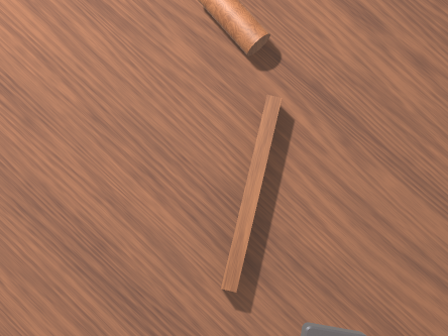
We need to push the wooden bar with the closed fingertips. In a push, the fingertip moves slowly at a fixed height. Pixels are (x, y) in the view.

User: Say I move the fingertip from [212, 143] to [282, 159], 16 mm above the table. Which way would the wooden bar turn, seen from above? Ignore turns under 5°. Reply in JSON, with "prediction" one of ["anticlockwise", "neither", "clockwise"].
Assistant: {"prediction": "clockwise"}
